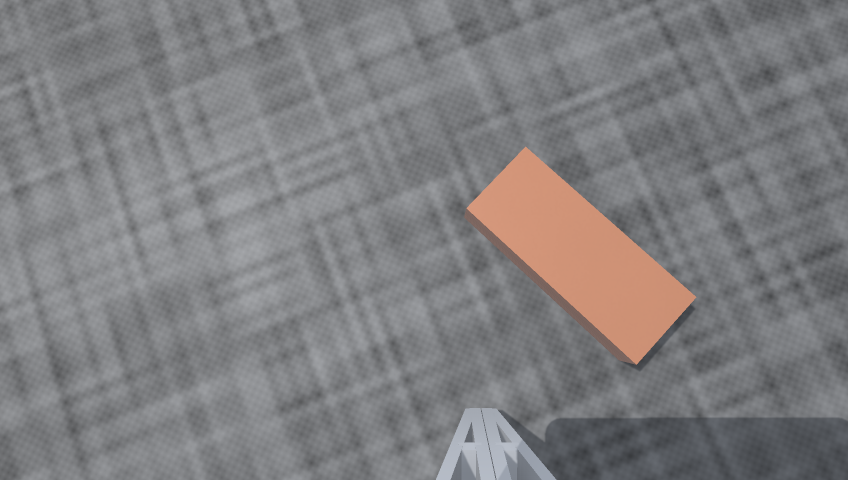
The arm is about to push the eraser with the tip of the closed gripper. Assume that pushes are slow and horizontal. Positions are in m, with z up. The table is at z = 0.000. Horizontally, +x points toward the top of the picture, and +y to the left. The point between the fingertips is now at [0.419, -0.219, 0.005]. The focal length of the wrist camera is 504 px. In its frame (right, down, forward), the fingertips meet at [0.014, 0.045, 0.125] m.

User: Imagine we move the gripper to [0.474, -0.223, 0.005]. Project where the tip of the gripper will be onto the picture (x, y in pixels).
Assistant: [493, 202]

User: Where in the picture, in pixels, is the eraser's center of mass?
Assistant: [572, 254]

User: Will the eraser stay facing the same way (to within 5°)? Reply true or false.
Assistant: false

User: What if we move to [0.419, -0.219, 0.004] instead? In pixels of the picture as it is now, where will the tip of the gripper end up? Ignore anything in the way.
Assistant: [480, 419]

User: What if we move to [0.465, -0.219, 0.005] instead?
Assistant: [477, 235]

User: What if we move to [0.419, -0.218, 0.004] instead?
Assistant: [478, 419]

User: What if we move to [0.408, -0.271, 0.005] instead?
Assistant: [697, 465]
